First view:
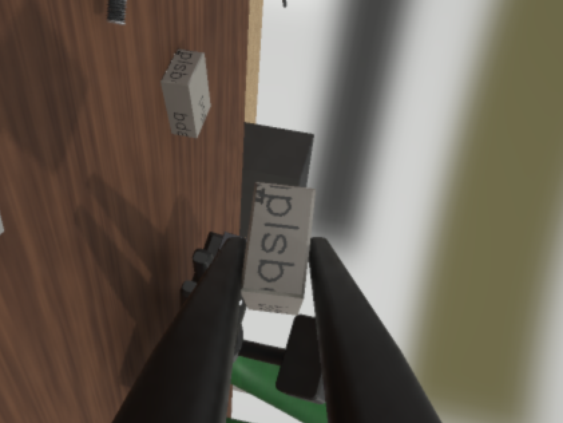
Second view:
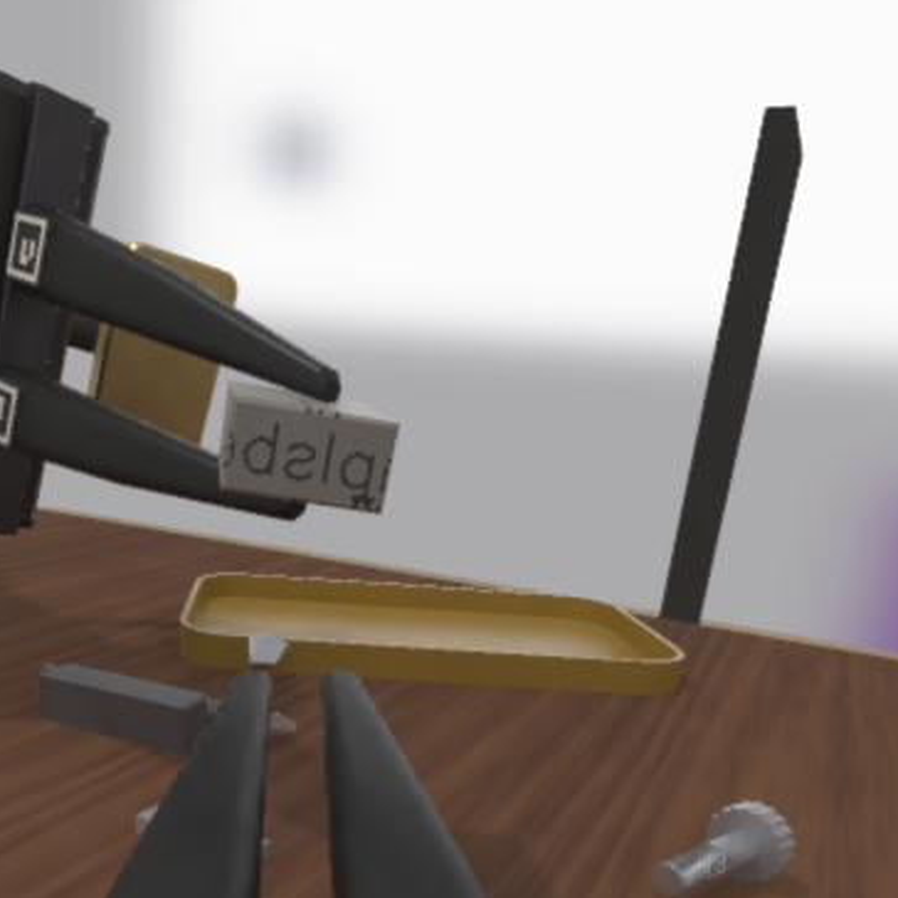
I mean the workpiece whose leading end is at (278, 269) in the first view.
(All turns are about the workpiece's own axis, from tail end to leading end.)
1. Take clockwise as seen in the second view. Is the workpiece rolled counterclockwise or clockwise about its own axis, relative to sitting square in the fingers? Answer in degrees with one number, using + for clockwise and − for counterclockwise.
-7

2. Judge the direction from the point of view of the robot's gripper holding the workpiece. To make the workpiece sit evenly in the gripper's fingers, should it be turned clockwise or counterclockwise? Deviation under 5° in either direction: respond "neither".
Counterclockwise

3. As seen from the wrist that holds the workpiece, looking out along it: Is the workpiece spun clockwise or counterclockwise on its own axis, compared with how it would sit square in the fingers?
Clockwise

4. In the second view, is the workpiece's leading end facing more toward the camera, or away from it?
Toward

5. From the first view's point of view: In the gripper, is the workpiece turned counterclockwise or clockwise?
Clockwise
